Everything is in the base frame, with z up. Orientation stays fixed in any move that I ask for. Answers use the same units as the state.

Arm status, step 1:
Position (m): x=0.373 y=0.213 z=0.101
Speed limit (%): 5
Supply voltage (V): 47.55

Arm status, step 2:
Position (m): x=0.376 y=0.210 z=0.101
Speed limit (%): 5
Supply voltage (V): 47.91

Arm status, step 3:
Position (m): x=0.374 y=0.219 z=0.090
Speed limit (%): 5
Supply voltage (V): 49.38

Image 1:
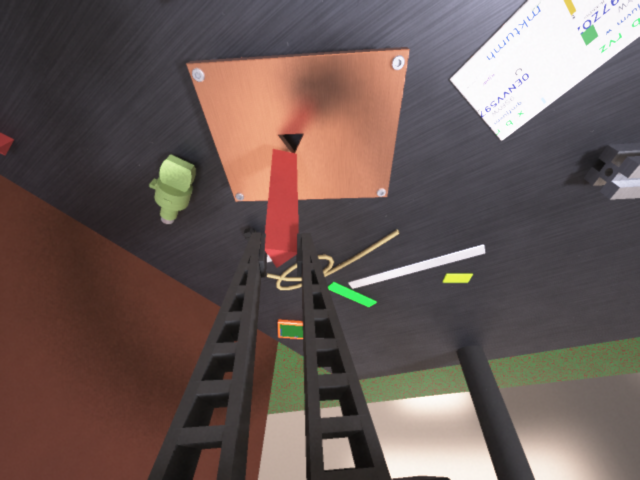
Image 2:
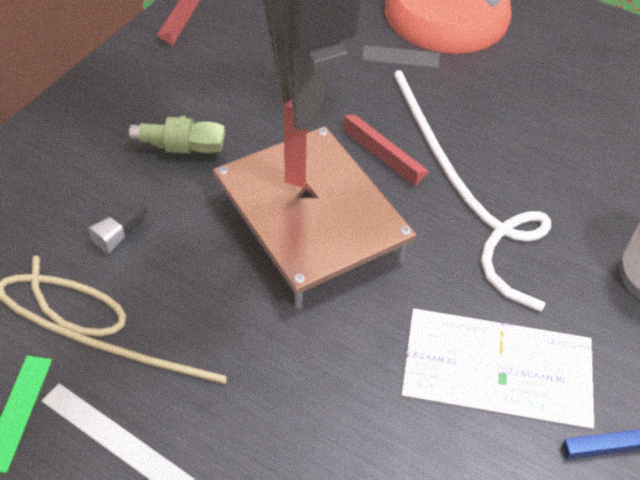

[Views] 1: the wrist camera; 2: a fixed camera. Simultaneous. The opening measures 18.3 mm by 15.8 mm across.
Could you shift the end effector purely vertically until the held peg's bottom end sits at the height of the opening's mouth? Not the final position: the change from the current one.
x=0.000 y=0.000 z=-0.011
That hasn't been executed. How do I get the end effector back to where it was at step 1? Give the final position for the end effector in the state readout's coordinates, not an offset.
x=0.373 y=0.213 z=0.101
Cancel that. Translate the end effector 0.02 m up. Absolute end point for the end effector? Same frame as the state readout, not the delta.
x=0.374 y=0.219 z=0.110
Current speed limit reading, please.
5%
